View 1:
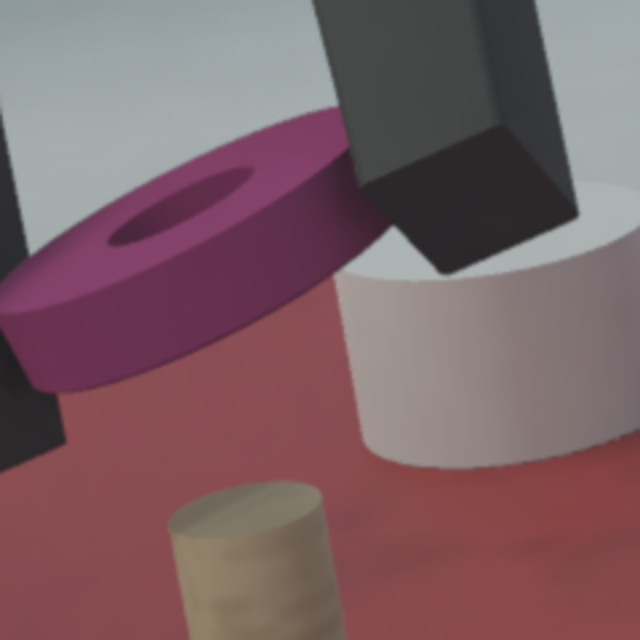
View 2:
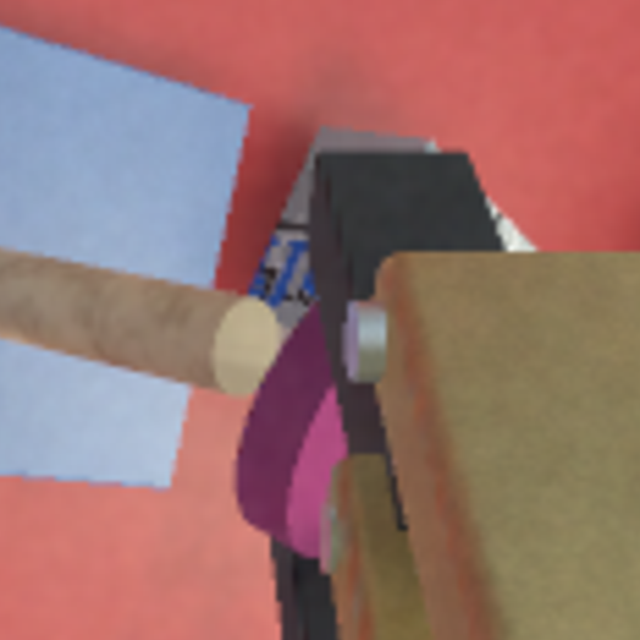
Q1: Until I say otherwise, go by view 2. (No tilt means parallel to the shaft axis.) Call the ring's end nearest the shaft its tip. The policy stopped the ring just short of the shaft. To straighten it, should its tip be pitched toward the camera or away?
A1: Its tip should be pitched away from the camera.

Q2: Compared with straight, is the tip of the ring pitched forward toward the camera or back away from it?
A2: The tip is pitched forward toward the camera.

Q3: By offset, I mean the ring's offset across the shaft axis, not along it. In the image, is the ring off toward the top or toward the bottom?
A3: Bottom

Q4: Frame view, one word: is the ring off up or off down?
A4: down

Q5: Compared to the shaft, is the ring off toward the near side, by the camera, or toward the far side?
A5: Toward the near side, 3.6 mm.

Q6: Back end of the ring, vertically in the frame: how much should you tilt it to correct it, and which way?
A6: 13°, up

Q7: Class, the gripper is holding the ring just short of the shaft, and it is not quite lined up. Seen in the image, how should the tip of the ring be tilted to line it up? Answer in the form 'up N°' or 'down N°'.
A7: down 13°

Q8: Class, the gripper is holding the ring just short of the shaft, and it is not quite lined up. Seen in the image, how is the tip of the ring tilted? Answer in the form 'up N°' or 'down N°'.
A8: up 13°
